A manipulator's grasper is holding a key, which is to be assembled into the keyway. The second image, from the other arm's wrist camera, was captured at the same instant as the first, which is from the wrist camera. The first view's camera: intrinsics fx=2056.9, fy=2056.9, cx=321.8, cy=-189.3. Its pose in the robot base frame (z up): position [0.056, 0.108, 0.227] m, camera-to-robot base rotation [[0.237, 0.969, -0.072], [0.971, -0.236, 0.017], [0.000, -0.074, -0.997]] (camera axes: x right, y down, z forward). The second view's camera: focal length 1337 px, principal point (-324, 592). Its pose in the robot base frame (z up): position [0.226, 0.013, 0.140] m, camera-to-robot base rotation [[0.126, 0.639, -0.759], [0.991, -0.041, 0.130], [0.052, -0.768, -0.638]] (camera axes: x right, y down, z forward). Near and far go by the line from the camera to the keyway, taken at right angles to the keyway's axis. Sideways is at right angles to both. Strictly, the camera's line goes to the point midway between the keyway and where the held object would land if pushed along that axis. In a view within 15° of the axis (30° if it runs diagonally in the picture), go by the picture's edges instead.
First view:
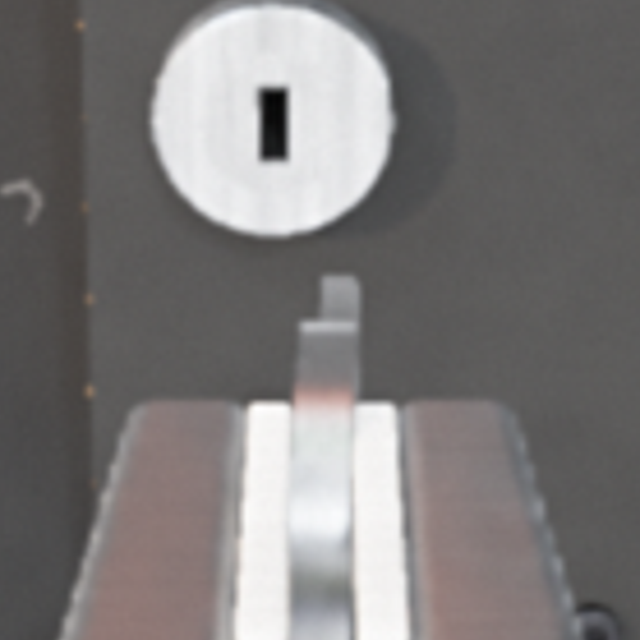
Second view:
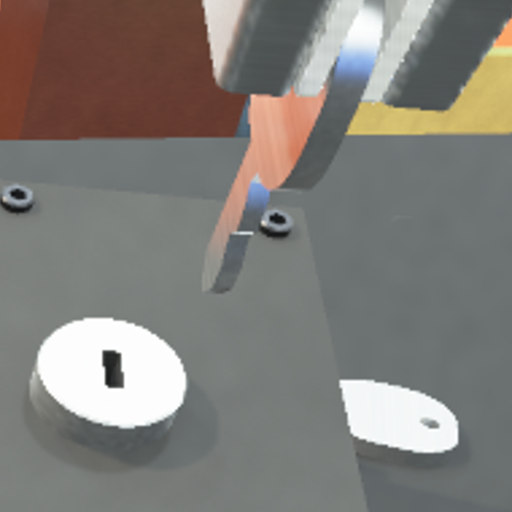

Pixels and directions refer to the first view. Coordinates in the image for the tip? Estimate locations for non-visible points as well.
(340, 300)
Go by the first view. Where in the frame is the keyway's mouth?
(273, 124)
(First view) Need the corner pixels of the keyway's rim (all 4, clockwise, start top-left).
(256, 83), (289, 83), (289, 164), (257, 164)
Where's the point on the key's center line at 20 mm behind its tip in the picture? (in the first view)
(332, 435)
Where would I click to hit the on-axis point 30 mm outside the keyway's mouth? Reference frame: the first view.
(263, 269)
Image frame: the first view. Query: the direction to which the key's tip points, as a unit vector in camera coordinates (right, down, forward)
[0.04, -0.23, 0.97]
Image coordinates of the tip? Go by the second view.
(211, 287)
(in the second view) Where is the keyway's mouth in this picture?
(112, 369)
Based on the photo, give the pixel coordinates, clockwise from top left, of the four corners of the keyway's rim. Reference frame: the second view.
(101, 349), (121, 351), (124, 389), (104, 387)
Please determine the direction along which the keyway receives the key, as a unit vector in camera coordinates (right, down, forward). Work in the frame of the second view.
[-0.02, 0.56, 0.83]
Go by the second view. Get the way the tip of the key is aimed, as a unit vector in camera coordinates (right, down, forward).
[0.02, 0.55, 0.84]
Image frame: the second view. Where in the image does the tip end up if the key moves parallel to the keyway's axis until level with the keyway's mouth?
(156, 405)
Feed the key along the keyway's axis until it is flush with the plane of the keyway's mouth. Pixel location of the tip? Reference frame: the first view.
(338, 190)
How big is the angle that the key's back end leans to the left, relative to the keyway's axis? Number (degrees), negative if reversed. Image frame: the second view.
1
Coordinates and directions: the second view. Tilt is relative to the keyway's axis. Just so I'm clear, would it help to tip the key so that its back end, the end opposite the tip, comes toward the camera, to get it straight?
No
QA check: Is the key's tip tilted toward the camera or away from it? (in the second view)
The tip is tilted 2° away from the camera.
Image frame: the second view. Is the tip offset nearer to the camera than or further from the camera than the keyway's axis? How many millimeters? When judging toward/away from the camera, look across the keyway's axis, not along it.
3.8 mm nearer
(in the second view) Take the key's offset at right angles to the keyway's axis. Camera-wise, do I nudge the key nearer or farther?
farther
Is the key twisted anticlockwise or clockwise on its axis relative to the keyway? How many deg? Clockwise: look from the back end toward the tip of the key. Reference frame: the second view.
0 degrees
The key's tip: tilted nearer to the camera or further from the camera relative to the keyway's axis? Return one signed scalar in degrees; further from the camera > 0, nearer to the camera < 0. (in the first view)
-1
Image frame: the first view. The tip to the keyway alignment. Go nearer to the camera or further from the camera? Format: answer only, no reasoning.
nearer
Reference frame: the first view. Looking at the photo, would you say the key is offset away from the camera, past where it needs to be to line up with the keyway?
Yes
